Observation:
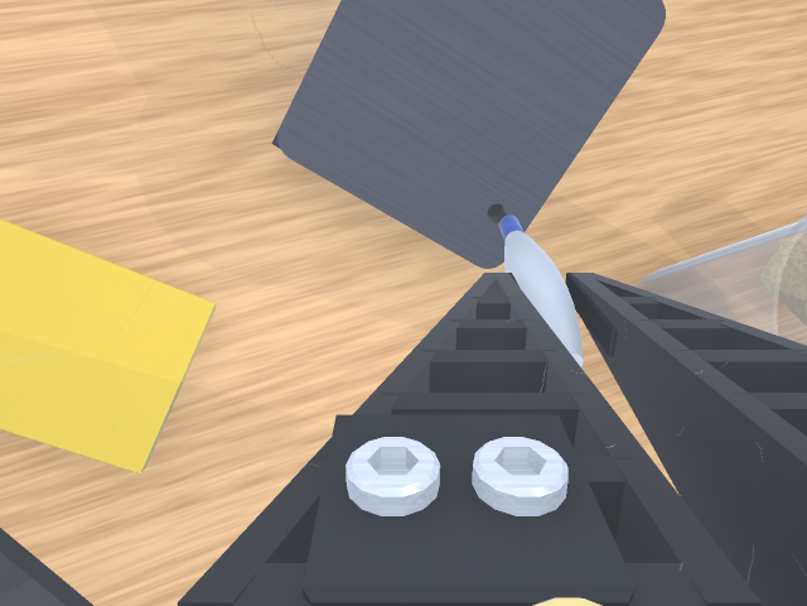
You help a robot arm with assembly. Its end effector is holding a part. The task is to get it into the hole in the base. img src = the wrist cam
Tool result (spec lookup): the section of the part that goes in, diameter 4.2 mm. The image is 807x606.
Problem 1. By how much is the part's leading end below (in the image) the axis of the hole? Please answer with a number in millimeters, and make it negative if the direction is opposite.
0.4
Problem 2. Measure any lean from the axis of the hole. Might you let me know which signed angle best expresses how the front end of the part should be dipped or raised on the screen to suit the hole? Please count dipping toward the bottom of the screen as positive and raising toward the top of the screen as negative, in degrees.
+13°
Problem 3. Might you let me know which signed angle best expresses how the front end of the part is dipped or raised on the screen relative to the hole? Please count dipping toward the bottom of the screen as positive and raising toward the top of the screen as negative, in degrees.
-13°
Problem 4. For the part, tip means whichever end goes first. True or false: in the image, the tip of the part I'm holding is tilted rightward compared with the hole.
False
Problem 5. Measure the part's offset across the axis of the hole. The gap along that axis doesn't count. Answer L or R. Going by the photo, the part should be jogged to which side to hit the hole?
L
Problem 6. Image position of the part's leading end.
(508, 223)
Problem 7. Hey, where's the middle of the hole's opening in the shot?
(497, 213)
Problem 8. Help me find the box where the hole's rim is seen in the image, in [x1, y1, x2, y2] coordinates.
[487, 203, 506, 223]
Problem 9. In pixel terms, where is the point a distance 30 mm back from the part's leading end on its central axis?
(543, 303)
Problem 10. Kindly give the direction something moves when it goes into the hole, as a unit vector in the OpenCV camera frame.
[0.00, -0.37, 0.93]
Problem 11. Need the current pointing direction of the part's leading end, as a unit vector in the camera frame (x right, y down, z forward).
[-0.05, -0.56, 0.83]
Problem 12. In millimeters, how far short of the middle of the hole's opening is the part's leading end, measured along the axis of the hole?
7.8 mm
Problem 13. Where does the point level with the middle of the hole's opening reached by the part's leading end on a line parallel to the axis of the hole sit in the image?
(502, 215)
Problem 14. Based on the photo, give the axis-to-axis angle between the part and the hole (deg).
13°
